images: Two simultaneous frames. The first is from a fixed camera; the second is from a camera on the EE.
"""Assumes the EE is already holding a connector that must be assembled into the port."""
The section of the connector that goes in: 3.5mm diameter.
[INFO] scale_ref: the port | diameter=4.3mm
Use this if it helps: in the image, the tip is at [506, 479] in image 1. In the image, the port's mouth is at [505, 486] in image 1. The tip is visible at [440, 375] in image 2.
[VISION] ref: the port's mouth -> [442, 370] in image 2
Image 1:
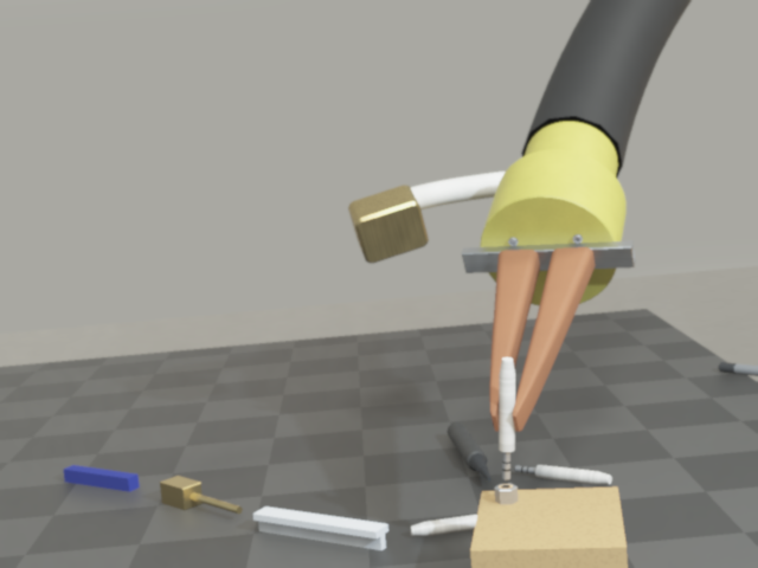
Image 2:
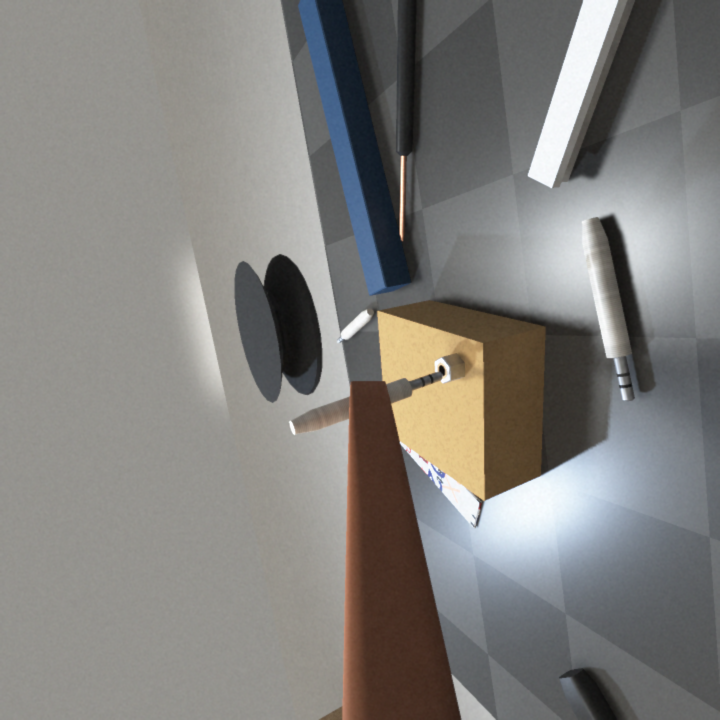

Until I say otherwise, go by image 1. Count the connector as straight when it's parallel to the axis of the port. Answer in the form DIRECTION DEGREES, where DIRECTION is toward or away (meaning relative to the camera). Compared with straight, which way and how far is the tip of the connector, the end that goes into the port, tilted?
away 3

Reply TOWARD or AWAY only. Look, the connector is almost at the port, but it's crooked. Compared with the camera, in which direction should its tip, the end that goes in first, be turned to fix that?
TOWARD

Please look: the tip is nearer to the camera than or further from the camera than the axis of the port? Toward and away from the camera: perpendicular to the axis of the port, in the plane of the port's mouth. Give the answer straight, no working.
Further

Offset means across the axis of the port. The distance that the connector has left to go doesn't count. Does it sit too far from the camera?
Yes.

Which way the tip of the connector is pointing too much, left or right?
It points too much to the left.

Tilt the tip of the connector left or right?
Right

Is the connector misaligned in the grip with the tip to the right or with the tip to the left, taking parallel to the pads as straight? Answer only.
Left
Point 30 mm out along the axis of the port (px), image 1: [501, 422]
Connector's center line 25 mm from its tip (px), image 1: [506, 426]
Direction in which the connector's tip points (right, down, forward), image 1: [0.02, 0.98, 0.21]
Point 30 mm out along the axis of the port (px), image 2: [369, 391]
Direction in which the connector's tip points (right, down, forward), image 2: [0.89, -0.28, 0.36]
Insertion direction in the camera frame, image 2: [0.88, -0.22, 0.42]
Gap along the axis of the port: 2.7 mm
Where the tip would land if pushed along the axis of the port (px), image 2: [446, 373]
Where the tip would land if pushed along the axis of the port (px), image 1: [506, 484]

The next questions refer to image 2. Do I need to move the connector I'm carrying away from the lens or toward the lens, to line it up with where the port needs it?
I need to move it away from the lens.

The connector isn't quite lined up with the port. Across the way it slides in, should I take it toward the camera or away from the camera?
away

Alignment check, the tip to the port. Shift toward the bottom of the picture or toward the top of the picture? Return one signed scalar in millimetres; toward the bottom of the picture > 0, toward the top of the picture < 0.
-1.5

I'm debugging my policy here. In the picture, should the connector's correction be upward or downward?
Upward
